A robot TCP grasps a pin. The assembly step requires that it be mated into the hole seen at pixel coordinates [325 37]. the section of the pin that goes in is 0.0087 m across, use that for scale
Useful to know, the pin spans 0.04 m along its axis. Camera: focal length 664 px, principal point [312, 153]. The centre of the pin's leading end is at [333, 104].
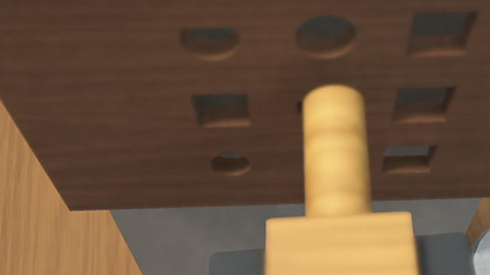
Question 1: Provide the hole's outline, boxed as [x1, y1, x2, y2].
[294, 15, 357, 58]

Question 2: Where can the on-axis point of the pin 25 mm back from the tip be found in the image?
[341, 264]

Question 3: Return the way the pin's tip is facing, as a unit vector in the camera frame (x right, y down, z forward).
[-0.02, -0.85, 0.53]

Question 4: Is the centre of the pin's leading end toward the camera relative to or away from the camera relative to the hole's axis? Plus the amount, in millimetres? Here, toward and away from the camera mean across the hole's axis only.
Away, 6.5 mm

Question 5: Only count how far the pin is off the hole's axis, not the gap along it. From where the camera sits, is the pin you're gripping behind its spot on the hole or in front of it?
Behind

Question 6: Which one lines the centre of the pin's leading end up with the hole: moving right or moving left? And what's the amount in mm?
Left, 0.4 mm

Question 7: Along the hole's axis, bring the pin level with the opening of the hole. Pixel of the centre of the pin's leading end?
[330, 66]

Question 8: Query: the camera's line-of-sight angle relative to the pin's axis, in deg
54°

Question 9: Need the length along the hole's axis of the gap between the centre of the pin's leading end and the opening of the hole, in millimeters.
7.2 mm

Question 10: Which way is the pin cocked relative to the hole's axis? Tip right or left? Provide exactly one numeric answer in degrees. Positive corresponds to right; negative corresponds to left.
+1

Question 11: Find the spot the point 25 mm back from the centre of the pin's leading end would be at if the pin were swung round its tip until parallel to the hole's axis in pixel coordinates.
[345, 262]
